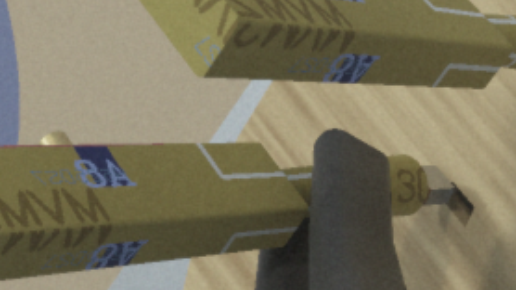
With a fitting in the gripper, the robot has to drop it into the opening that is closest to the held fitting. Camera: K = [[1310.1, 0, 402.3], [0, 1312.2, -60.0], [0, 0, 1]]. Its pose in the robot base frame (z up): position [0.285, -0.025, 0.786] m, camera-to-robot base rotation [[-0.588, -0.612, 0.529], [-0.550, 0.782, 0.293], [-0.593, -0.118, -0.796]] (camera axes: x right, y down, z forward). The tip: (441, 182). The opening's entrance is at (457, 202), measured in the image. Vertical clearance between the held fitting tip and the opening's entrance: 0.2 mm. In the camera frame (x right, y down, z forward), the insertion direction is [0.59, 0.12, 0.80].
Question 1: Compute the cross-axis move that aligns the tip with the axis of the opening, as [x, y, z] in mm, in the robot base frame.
[-3.4, 0.2, 0.0]
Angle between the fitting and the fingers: 48°
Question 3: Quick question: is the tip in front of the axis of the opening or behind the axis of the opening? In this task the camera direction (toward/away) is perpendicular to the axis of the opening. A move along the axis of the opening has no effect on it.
Behind
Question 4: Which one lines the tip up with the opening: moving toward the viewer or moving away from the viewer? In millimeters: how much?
Toward, 2 mm
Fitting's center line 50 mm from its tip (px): (147, 201)
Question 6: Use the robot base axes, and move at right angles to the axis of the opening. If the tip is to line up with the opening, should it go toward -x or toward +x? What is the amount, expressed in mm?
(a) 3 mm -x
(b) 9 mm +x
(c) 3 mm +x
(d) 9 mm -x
a
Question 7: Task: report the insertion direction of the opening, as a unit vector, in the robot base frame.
[0.00, 0.00, -1.00]
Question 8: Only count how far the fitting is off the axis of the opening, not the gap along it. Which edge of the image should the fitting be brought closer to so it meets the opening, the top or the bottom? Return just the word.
bottom
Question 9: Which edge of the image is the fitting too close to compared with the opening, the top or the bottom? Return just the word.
top
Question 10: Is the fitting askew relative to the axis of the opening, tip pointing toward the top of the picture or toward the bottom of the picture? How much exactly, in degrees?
0°
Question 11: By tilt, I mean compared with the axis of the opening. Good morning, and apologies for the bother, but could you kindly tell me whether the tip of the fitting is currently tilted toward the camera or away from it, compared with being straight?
Toward
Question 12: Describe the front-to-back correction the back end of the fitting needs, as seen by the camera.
Leaning toward the camera
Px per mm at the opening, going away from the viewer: 6.4
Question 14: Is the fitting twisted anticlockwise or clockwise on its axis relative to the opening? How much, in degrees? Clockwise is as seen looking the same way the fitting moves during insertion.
0°
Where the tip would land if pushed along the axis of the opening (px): (442, 182)
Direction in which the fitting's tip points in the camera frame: [0.62, 0.11, 0.78]
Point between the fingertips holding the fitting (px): (325, 182)
